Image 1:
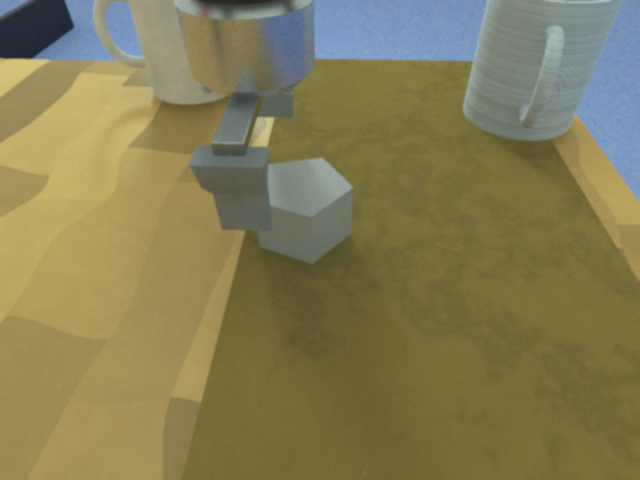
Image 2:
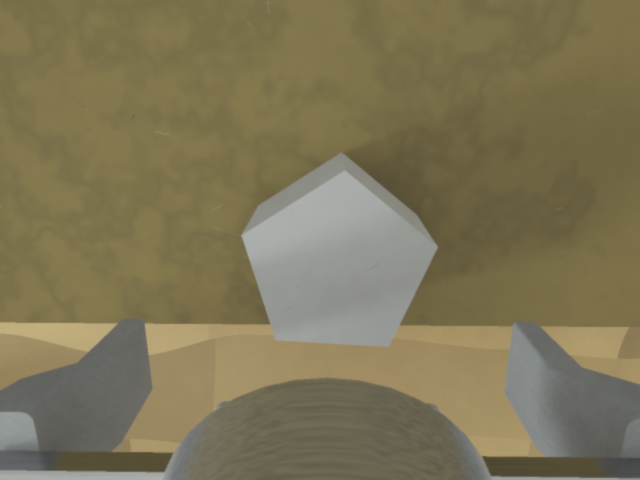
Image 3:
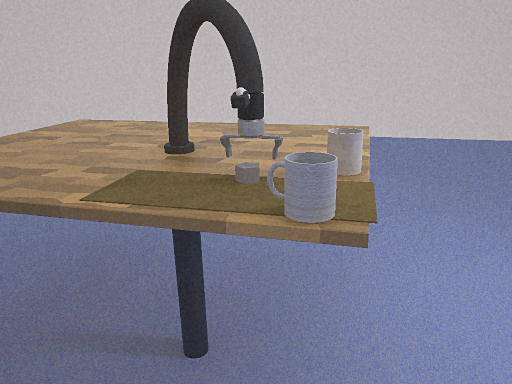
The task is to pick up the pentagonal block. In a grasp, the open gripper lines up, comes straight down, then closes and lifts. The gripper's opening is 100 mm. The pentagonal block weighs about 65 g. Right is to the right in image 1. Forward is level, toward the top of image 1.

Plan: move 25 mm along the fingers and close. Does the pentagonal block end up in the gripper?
Yes.
